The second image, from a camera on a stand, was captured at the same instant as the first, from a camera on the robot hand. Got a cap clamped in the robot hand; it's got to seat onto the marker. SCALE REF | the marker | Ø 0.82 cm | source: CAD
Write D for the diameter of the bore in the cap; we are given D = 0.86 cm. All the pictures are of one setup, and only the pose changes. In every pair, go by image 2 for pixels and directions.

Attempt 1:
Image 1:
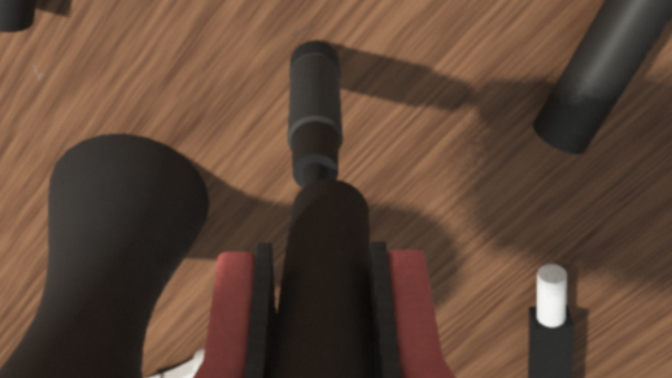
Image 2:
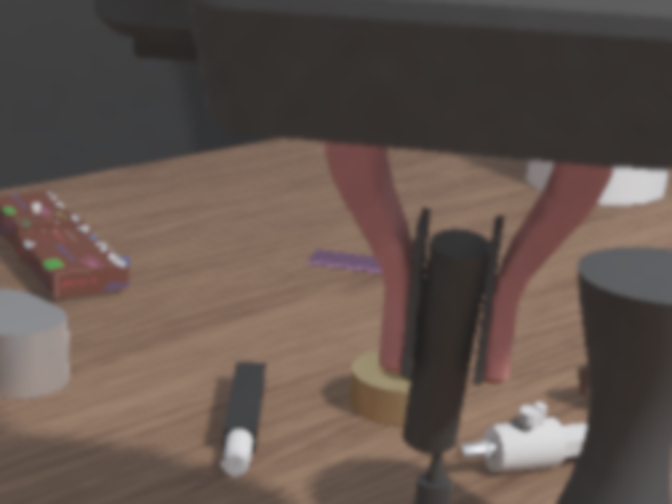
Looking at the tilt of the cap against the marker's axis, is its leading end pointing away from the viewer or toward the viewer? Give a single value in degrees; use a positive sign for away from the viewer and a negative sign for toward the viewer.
+10.1
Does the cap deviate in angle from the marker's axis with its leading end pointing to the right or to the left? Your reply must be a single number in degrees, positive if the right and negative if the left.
-2.2
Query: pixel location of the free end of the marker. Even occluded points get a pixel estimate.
(437, 455)

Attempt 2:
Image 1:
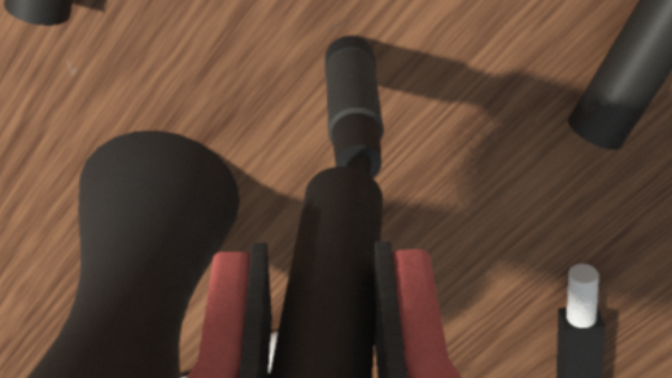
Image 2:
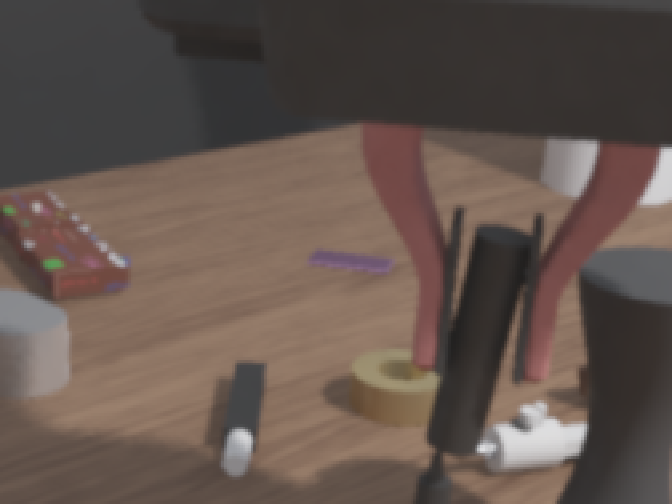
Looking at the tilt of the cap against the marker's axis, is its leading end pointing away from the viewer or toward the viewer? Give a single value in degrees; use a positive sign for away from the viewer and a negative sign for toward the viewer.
+0.6
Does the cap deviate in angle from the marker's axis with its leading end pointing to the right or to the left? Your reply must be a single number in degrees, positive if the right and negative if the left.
-6.3
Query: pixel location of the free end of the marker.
(437, 455)

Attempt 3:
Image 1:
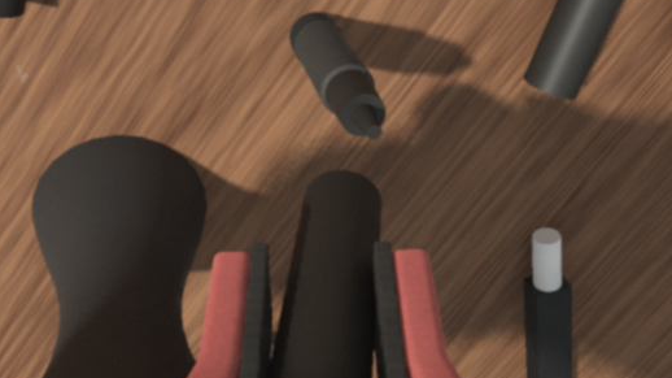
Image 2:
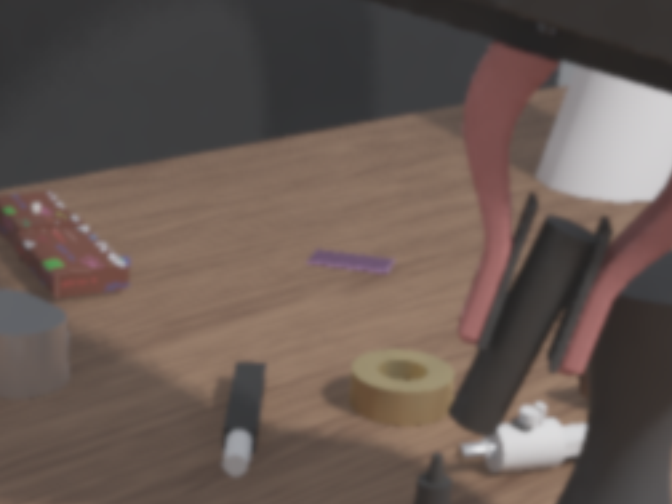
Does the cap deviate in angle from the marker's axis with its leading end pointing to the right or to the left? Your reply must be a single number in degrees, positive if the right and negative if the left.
-18.5
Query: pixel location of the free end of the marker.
(437, 455)
